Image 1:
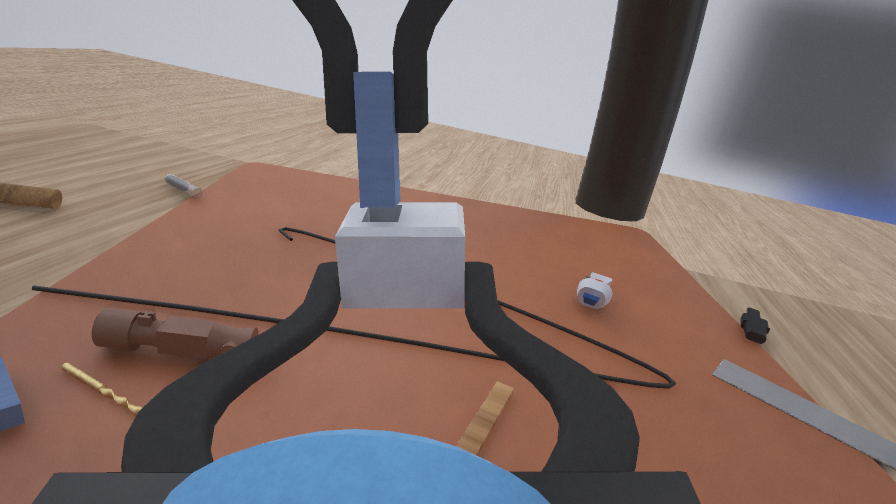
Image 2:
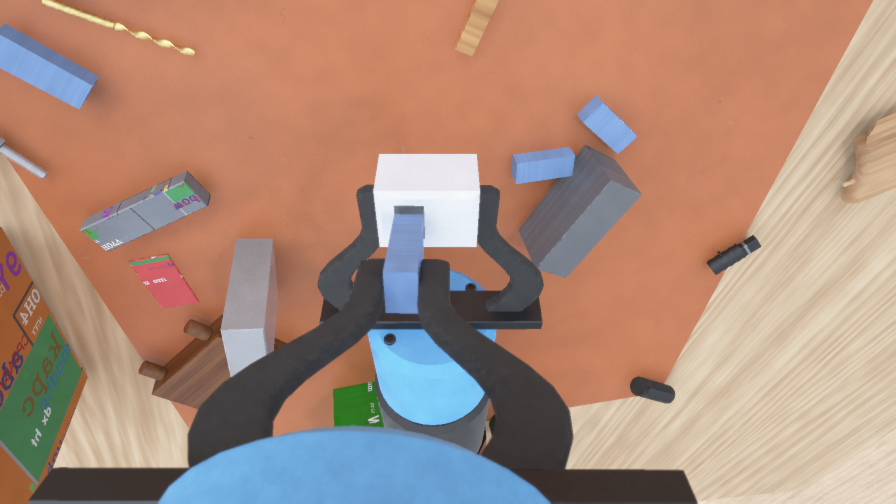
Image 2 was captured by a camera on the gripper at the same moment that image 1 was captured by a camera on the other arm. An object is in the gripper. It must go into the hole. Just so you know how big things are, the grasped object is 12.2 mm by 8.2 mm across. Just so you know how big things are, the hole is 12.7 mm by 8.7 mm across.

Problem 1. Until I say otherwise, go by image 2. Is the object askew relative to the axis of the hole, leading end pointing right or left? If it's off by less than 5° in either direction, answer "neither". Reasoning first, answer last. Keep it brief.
Leading end at [409, 232]
20 mm back along its center line: [404, 270]
If it were straight, that would be at [405, 282]
The difference has a component of 2.4 px left
At about 3.84 px/mm, that's 2.4 / 3.84 = 0.6 mm
Its tail end leans asin(0.6 / 20) = 2° that way, so its leading end points right
=> neither

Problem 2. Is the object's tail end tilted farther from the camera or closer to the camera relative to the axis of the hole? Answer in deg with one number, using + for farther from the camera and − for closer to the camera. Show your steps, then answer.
If it were straight, the object would be seen about 41° from end-on
It's seen about 30° from end-on
Its tail end leans 41 - 30 = 11° closer to the camera, so its leading end points farther from the camera
=> -11

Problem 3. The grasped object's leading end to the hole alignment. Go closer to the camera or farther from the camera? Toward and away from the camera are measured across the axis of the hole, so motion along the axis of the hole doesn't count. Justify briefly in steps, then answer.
Image 2: leading end at [409, 232], hole at [409, 222]
Image 1: leading end at [381, 204], hole at [382, 213]
Let g be the gap along the axis, d the offset away from image 2's camera, and s the offset to the right in image 2
s ≈ 0.1 mm
In image 2 it looks 3.0 mm out along the axis: 0.64 g + 0.77 d = 3.0
In image 1 it looks 2.2 mm out along the axis: 0.94 g - 0.32 d - 0.08 s = 2.2
Solving: g = 2.9 mm, d = 1.5 mm
=> closer
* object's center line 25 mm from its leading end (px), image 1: [376, 97]
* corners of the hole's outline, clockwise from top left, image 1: [369, 204], [402, 205], [398, 222], [361, 222]
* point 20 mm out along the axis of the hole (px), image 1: [378, 131]
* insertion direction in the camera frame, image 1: [0.00, 0.91, 0.42]
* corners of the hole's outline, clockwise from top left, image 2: [393, 205], [424, 205], [425, 238], [396, 238]
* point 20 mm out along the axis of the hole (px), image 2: [406, 271]
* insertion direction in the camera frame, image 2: [-0.01, -0.70, 0.72]
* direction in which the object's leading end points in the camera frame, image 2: [0.00, -0.54, 0.84]
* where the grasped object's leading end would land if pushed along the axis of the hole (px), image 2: [409, 226]
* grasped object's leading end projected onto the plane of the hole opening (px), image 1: [381, 215]

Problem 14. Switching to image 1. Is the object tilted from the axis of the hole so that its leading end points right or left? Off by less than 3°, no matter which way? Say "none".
none

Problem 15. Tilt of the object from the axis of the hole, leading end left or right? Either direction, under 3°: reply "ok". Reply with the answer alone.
ok
